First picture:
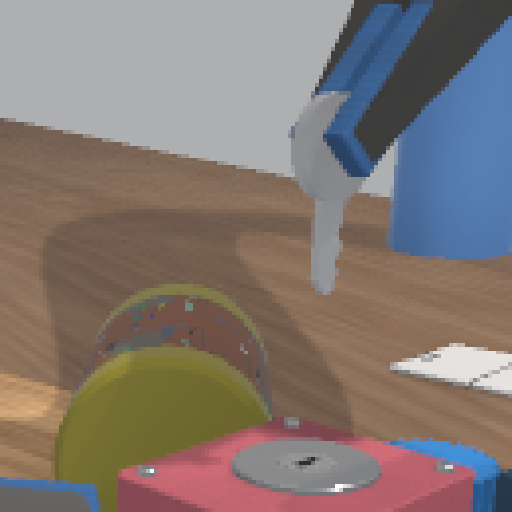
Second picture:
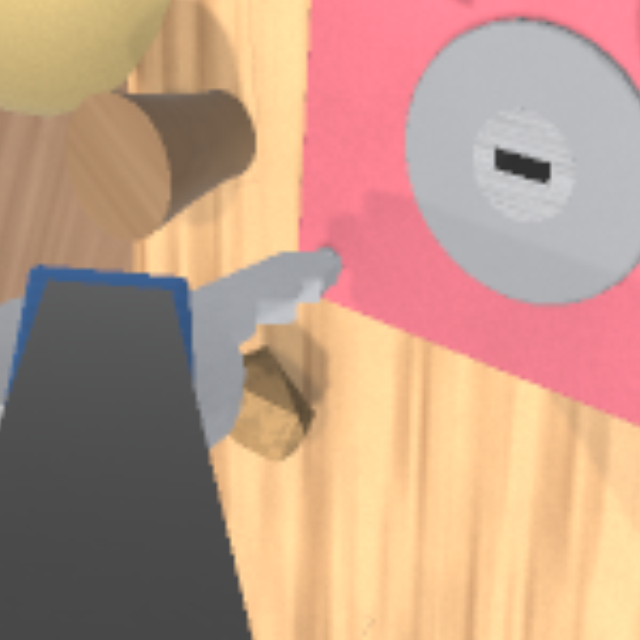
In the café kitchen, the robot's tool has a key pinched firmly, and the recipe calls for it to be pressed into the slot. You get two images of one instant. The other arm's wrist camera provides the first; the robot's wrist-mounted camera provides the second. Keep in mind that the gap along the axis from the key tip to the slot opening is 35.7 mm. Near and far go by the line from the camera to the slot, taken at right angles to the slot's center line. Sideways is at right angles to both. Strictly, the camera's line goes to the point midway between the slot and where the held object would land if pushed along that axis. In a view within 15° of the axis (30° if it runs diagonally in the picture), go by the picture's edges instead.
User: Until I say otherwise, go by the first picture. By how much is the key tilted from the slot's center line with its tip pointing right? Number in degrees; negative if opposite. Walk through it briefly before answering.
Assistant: Tip at [324, 293]
30 mm back along its center line: [335, 138]
If it were straight, that would be at [333, 139]
The difference has a component of 1.4 px right
At about 5.22 px/mm, that's 1.4 / 5.22 = 0.3 mm
Its rear end leans asin(0.3 / 30) = 1° that way, so its tip points left
=> -1
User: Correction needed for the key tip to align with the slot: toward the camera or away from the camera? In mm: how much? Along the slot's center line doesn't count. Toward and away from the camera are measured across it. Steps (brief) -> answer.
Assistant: The first picture: tip at [324, 293], slot at [306, 462]
The second picture: tip at [330, 266], slot at [522, 166]
Let g be the gap along the axis, d the offset away from the first picture's camera, and s the offset to the right in the first picture
s ≈ 1.4 mm
In the first picture it looks 34.3 mm out along the axis: 0.94 g + 0.34 d = 34.3
In the second picture it looks 18.7 mm out along the axis: 0.57 g - 0.82 d - 0.03 s = 18.7
Solving: g = 35.8 mm, d = 2.0 mm
=> Toward, 2.0 mm
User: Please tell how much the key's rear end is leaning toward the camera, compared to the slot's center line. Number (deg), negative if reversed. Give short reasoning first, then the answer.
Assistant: If it were straight, the key would be seen about 78° from end-on
It's seen about 82° from end-on
Its rear end leans 82 - 78 = 4° away from the camera, so its tip points toward the camera
=> -4
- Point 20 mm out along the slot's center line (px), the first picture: [312, 371]
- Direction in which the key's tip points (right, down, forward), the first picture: [-0.02, 0.94, 0.33]
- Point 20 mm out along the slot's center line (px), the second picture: [412, 214]
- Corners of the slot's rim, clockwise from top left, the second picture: [496, 147], [551, 163], [548, 185], [493, 168]
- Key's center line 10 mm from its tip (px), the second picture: [259, 299]
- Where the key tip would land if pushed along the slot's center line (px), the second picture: [541, 171]
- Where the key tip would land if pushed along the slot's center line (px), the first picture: [313, 459]
